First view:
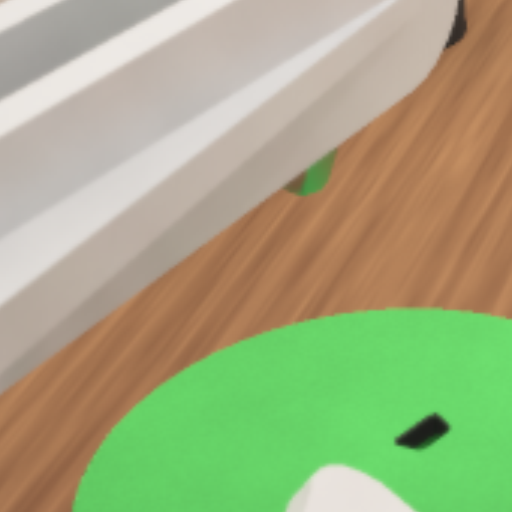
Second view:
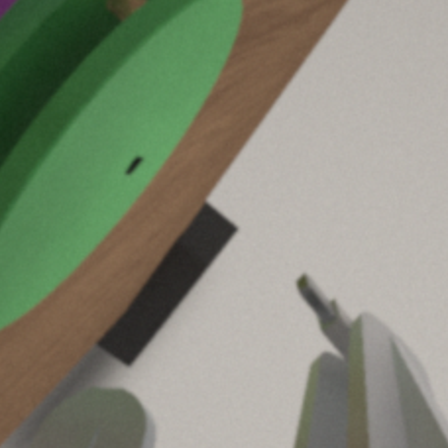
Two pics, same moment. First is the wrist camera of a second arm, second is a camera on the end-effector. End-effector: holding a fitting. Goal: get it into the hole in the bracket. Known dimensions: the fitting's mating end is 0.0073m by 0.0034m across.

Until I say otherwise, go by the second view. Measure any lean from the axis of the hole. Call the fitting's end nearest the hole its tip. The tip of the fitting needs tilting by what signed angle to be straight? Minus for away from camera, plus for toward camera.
-19°

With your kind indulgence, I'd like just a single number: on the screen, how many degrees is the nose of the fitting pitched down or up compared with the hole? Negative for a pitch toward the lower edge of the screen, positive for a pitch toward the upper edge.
+10°

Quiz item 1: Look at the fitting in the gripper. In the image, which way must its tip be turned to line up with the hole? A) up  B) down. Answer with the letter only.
B

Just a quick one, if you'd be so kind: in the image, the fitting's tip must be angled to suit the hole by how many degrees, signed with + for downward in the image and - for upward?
+10°

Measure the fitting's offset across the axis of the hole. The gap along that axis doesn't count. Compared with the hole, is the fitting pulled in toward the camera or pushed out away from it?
Pulled in

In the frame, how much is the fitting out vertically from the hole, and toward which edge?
3.6 mm, toward the top edge

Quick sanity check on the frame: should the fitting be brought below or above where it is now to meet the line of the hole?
Below
